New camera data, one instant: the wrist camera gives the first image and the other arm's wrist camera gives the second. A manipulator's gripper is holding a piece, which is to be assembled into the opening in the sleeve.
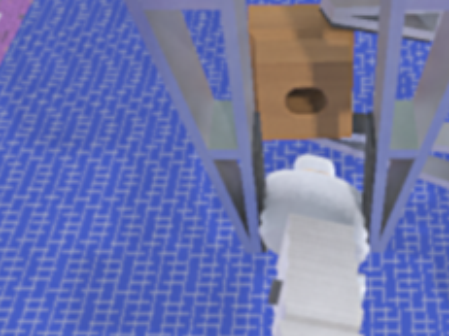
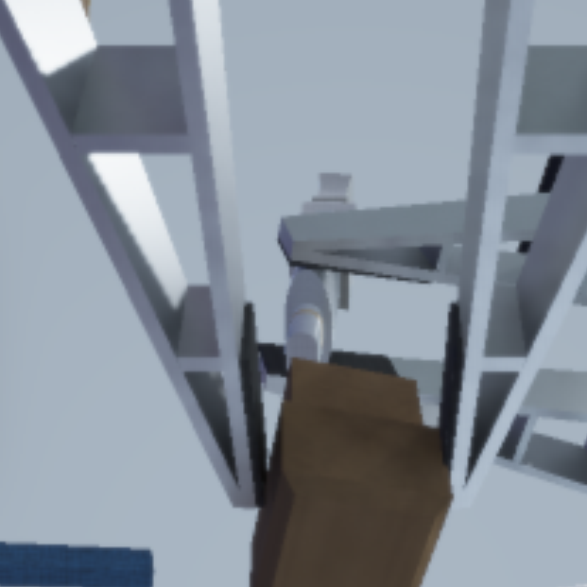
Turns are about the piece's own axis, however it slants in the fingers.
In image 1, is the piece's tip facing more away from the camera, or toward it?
away
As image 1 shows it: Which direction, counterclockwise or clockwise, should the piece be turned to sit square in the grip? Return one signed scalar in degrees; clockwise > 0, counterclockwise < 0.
-13
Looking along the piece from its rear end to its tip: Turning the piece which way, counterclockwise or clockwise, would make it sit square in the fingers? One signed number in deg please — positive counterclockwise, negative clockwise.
13
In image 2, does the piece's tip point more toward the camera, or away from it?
toward
